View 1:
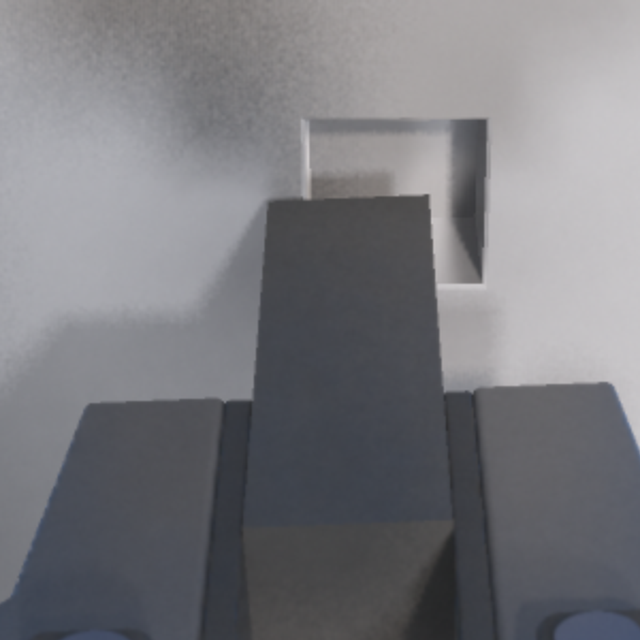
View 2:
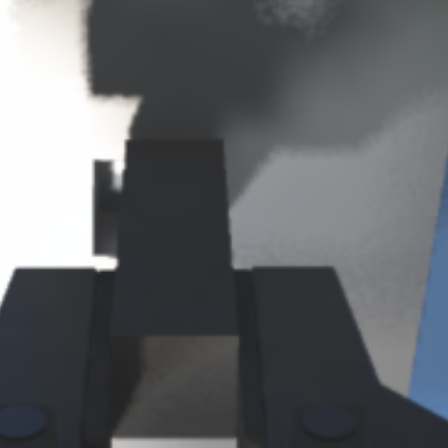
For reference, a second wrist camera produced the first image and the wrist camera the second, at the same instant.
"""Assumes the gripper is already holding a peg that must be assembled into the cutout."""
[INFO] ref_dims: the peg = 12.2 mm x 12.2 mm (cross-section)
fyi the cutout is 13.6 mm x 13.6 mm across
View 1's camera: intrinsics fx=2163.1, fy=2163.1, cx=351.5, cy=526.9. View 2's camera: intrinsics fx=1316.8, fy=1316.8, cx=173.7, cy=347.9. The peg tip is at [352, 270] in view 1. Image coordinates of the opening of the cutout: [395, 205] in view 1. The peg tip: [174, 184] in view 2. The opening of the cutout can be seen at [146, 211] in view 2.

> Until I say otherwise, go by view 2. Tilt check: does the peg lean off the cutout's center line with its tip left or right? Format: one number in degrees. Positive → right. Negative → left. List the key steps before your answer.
Tip at [174, 184]
30 mm back along its center line: [174, 307]
If it were straight, that would be at [174, 307]
The difference has a component of 0.0 px right
At about 9.38 px/mm, that's 0.0 / 9.38 = 0.0 mm
Its rear end leans asin(0.0 / 30) = 0° that way
So: 0
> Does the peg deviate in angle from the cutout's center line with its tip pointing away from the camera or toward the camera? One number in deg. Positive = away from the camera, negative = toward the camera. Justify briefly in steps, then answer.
If it were straight, the peg would be seen about 26° from end-on
It's seen about 26° from end-on
Its rear end leans 26 - 26 = 0°
So: 0
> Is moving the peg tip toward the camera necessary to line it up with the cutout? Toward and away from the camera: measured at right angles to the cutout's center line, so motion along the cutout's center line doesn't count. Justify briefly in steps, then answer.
View 2: tip at [174, 184], cutout at [146, 211]
View 1: tip at [352, 270], cutout at [395, 205]
Let g be the gap along the axis, d the offset away from view 2's camera, and s the offset to the right in view 2
s ≈ 3.4 mm
In view 2 it looks -3.5 mm out along the axis: 0.45 g + 0.89 d - 0.02 s = -3.5
In view 1 it looks 4.8 mm out along the axis: 0.42 g - 0.91 d - 0.02 s = 4.8
Solving: g = 1.5 mm, d = -4.6 mm
So: No
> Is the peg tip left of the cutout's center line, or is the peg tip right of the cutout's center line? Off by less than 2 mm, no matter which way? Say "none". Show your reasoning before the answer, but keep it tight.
Tip at [174, 184], cutout at [146, 211]
Gap along the axis ≈ 1.5 mm
Pushed straight in, it lands at [174, 178]
Its miss has a component of 26.9 px right
Scale that way ≈ 7.84 px/mm
Offset = 26.9 / 7.84 = 3.4 mm
So: Right
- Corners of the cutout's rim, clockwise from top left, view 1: [305, 122], [487, 121], [482, 285], [308, 286]
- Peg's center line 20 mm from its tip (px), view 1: [352, 399]
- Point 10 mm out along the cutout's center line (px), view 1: [398, 263]
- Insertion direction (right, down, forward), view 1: [0.00, -0.54, 0.84]
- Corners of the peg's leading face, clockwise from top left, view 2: [124, 139], [223, 139], [221, 227], [126, 227]
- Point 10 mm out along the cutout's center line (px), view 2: [145, 248]
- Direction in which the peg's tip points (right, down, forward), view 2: [0.00, -0.54, 0.84]
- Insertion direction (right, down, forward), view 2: [0.00, -0.54, 0.84]
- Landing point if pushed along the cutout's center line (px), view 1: [352, 262]
